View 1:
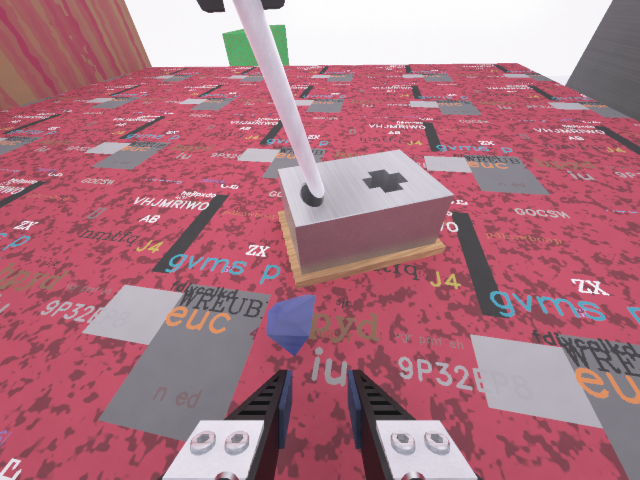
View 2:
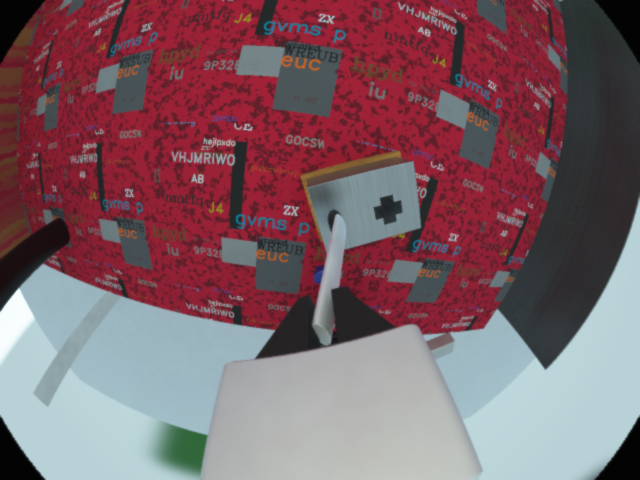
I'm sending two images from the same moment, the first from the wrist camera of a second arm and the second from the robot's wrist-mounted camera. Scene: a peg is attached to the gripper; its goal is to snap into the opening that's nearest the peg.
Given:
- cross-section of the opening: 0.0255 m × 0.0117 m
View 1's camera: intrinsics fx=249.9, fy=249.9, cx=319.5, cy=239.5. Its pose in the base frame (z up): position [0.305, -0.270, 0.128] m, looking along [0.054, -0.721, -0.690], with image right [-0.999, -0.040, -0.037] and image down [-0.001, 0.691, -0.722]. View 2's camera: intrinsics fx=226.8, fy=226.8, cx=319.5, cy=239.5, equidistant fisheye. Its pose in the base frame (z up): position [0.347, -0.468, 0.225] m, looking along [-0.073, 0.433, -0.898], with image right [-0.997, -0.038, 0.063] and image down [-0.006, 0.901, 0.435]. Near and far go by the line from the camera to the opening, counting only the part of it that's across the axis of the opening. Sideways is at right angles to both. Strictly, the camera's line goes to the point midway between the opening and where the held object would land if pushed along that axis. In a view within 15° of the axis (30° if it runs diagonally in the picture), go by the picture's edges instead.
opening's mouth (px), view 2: (336, 224)
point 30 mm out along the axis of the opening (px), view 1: (307, 144)
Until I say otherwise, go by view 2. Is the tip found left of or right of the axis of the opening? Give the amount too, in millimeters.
right, 3.1 mm
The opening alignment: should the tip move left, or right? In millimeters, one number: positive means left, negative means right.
3.1
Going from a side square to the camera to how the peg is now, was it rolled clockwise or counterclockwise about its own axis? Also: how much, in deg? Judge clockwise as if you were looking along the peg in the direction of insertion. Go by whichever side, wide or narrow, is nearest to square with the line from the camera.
counterclockwise, 21°
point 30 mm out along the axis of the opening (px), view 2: (341, 239)
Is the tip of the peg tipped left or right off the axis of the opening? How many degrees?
right, 16°
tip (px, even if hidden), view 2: (340, 225)
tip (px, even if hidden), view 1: (315, 186)
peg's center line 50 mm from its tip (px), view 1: (284, 101)
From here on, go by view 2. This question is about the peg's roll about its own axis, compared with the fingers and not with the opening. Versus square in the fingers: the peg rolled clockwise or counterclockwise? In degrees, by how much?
counterclockwise, 1°
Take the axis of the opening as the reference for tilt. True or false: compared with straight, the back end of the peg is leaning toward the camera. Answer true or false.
false
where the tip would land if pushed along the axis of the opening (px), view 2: (339, 223)
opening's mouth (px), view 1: (311, 193)
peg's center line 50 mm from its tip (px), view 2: (333, 265)
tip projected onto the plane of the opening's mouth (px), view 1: (316, 192)
